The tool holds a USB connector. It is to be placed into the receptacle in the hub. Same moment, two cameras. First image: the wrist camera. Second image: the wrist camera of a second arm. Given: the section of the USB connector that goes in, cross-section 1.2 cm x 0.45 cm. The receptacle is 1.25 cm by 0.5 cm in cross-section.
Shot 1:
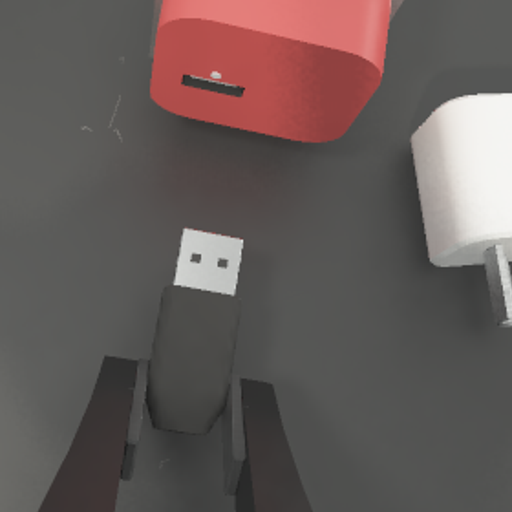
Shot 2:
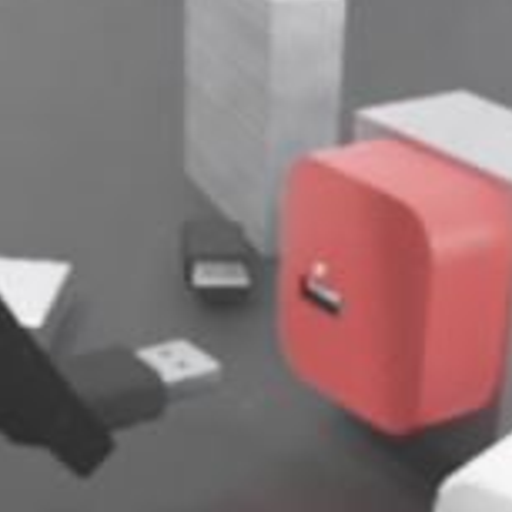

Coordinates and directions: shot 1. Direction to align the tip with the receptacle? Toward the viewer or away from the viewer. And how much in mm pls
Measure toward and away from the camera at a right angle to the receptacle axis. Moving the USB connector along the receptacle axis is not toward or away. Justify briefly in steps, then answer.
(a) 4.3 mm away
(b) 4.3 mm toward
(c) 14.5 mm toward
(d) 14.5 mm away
Shot 1: tip at [212, 235], receptacle at [212, 86]
Shot 2: tip at [201, 363], receptacle at [319, 296]
Let g be the gap along the axis, d the offset away from shot 1's camera, and s the offset to the right in shot 1
s ≈ 5.0 mm
In shot 1 it looks 28.5 mm out along the axis: 0.9 g + 0.43 d - 0.01 s = 28.5
In shot 2 it looks 6.0 mm across the axis (down is positive): 0.9 d + 0.43 s = 6.0
Solving: g = 29.7 mm, d = 4.3 mm
Answer: b

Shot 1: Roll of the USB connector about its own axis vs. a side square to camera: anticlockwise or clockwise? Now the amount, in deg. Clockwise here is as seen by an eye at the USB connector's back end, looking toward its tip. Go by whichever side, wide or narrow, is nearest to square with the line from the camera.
Clockwise, 4°

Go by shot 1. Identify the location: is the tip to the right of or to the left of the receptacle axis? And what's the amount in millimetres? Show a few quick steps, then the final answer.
Tip at [212, 235], receptacle at [212, 86]
Gap along the axis ≈ 29.6 mm
Pushed straight in, it lands at [235, 99]
Its miss has a component of 24.9 px to the right
Scale that way ≈ 4.93 px/mm
Offset = 24.9 / 4.93 = 5.1 mm
Answer: Right, 5.1 mm

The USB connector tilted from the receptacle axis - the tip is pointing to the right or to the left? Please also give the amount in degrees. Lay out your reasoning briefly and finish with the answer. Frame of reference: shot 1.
Tip at [212, 235]
30 mm back along its center line: [187, 386]
If it were straight, that would be at [187, 386]
The difference has a component of 0.0 px to the left
At about 5.29 px/mm, that's 0.0 / 5.29 = 0.0 mm
Its back end leans asin(0.0 / 30) = 0° that way
Answer: 0°
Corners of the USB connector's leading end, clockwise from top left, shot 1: [183, 227], [244, 238], [240, 244], [181, 232]
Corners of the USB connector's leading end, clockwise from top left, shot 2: [182, 339], [220, 365], [220, 388], [182, 362]
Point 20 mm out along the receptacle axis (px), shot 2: [230, 320]
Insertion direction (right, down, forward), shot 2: [0.80, -0.32, 0.51]
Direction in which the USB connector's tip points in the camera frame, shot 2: [0.80, -0.32, 0.51]
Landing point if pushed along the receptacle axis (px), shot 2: [335, 326]
